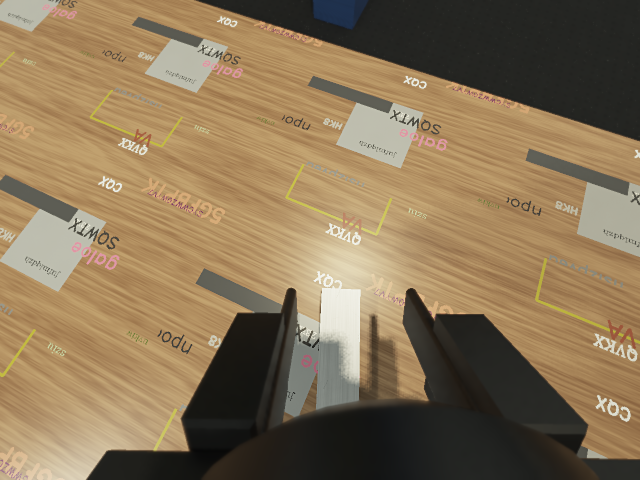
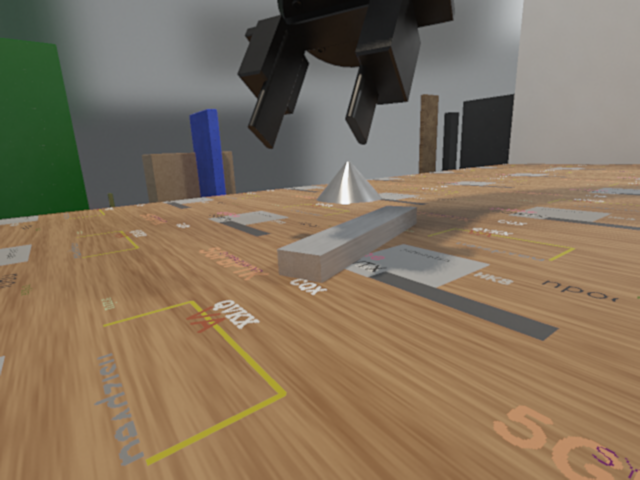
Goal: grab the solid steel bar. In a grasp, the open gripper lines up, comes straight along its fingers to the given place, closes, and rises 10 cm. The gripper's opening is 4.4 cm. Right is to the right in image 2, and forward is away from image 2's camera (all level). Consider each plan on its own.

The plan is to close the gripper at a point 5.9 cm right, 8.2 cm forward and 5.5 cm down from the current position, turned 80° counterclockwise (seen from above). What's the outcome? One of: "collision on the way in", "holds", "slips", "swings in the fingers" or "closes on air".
collision on the way in

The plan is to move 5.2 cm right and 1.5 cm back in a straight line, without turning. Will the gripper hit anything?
No.

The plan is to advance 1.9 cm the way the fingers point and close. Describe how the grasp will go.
The fingers miss it, and close on air.

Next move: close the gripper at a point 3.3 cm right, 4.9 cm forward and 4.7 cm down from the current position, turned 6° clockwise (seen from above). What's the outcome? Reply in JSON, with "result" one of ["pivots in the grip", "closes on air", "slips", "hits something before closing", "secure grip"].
{"result": "secure grip"}

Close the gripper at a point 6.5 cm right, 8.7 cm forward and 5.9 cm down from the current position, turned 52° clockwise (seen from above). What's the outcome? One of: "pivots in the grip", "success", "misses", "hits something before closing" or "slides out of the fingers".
hits something before closing

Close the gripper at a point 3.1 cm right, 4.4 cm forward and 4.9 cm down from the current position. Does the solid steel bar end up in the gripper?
Yes.

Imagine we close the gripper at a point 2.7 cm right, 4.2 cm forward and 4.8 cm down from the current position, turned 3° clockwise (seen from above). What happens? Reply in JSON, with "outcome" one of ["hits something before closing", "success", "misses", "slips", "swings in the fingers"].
{"outcome": "success"}

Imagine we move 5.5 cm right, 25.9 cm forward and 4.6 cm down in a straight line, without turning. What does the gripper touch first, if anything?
The solid steel cone

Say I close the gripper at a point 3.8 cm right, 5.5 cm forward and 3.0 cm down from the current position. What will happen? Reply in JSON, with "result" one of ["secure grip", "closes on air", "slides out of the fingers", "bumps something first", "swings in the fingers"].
{"result": "closes on air"}

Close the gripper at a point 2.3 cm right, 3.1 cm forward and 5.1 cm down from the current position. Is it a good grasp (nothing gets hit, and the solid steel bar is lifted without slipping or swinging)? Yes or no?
Yes
